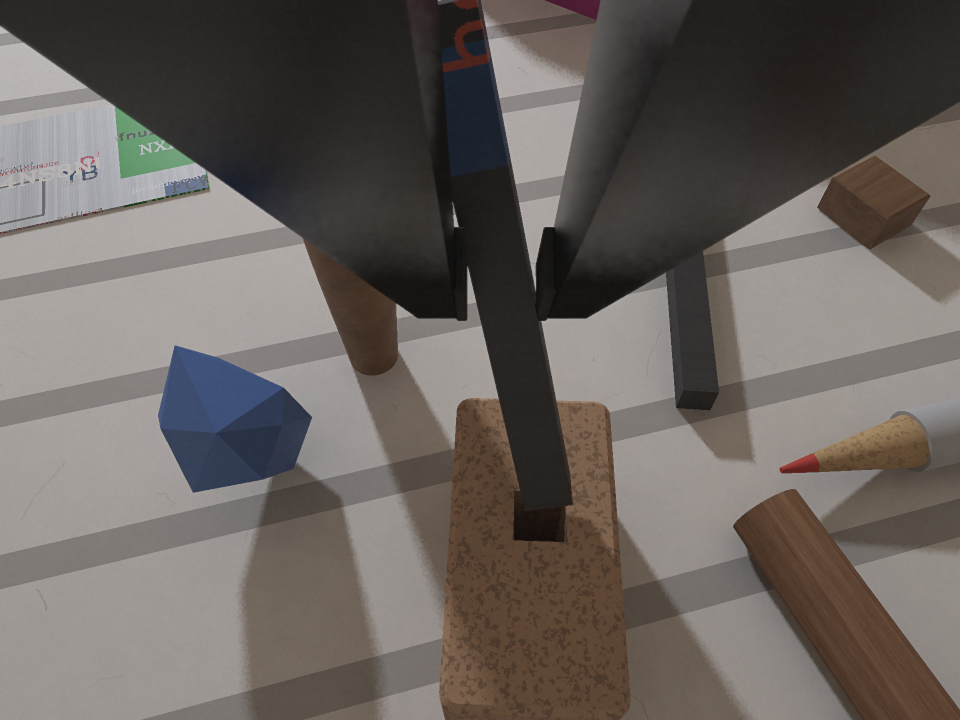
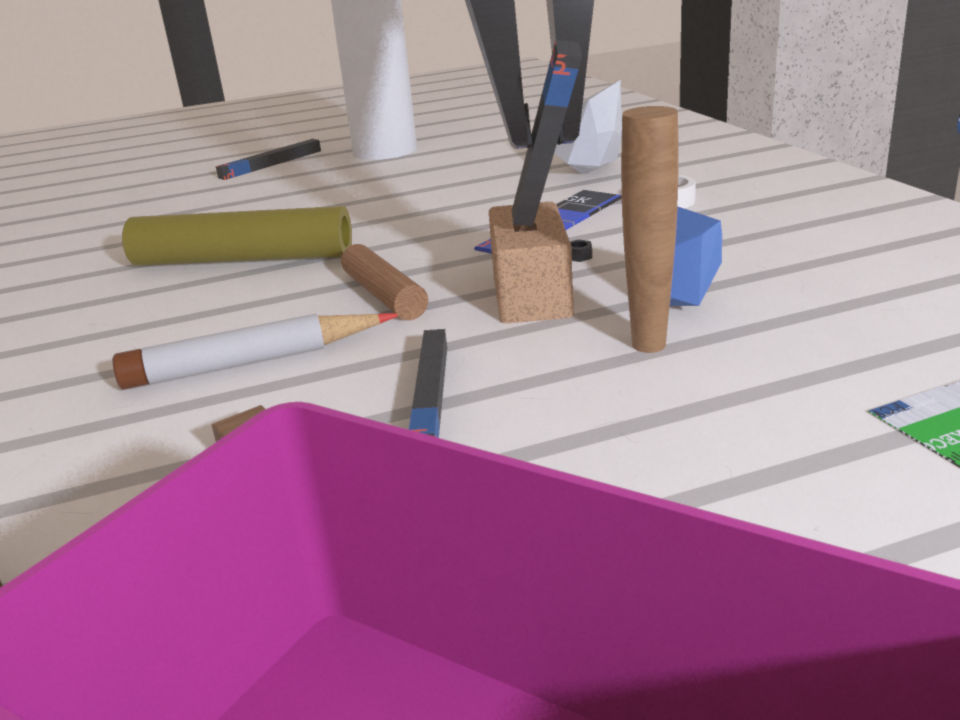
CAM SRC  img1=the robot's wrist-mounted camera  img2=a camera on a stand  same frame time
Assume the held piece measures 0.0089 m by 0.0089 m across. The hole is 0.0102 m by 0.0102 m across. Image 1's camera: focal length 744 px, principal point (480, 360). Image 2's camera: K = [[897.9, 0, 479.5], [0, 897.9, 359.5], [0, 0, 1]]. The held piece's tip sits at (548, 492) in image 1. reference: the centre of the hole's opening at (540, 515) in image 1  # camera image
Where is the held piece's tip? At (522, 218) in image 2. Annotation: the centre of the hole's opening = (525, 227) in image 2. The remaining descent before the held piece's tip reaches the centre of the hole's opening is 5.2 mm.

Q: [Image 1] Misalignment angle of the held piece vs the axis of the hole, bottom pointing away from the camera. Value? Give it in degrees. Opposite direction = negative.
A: -24
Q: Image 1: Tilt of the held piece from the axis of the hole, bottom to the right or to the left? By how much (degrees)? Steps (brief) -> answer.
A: Bottom at (548, 492)
50 mm back along its center line: (496, 248)
If it were straight, that would be at (575, 336)
The difference has a component of 98.6 px to the left
At about 6.87 px/mm, that's 98.6 / 6.87 = 14.4 mm
Its upper end leans asin(14.4 / 50) = 17° that way, so its bottom points to the right
So: 17° right
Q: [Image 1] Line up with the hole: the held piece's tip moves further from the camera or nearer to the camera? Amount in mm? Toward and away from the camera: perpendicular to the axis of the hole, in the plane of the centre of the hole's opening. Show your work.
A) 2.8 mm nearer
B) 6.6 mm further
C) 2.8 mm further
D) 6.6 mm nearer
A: Image 1: bottom at (548, 492), hole at (540, 515)
Image 2: bottom at (522, 218), hole at (525, 227)
Let g be the gap along the axis, d the offset away from image 1's camera, and s the offset to the right in image 1
s ≈ 0.7 mm
In image 1 it looks 4.6 mm out along the axis: 0.39 g + 0.92 d - 0.01 s = 4.6
In image 2 it looks 4.0 mm out along the axis: 0.94 g - 0.33 d + 0.04 s = 4.0
Solving: g = 5.2 mm, d = 2.8 mm
So: A
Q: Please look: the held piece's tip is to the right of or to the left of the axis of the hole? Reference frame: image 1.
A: right
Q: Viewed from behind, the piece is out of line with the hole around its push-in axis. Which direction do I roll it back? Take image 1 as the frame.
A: Clockwise
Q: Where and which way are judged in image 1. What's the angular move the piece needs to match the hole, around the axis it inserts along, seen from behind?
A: 2 degrees clockwise
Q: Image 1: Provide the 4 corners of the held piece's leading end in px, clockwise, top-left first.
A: (524, 480), (570, 474), (573, 505), (524, 511)
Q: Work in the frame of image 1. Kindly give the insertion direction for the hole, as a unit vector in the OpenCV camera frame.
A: [0.00, 0.56, 0.83]
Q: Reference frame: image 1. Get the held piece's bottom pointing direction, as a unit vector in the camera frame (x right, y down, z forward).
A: [0.21, 0.85, 0.48]
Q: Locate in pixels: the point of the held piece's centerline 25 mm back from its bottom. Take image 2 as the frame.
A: (534, 175)
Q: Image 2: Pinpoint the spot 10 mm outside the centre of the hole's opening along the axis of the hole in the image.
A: (523, 205)
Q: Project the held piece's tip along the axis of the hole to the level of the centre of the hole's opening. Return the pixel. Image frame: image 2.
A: (522, 229)
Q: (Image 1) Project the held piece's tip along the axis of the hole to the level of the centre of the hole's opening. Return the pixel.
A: (546, 503)
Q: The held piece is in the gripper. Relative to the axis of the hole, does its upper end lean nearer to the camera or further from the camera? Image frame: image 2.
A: nearer
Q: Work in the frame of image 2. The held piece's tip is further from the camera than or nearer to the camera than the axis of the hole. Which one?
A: nearer
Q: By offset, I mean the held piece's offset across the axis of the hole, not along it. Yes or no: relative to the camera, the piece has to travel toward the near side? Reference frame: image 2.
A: No
